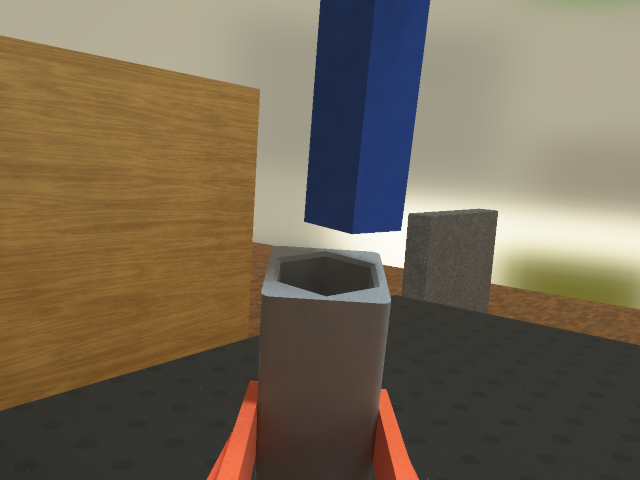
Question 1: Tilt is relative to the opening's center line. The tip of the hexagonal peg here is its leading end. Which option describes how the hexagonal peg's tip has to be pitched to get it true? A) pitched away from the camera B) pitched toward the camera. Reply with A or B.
A
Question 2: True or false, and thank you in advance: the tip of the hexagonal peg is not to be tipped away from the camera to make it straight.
False
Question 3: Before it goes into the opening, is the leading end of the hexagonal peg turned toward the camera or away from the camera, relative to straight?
toward
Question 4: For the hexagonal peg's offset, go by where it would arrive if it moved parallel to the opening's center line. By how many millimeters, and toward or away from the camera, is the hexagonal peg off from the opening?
1.4 mm away from the camera.
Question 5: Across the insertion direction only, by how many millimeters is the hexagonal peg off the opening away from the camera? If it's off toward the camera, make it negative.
+1.4 mm
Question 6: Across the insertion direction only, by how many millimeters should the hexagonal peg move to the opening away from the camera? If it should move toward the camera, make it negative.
-1.4 mm
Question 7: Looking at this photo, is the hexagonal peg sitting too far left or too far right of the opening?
It's sitting too far right.
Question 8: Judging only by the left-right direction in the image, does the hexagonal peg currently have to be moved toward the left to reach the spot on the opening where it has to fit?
Yes
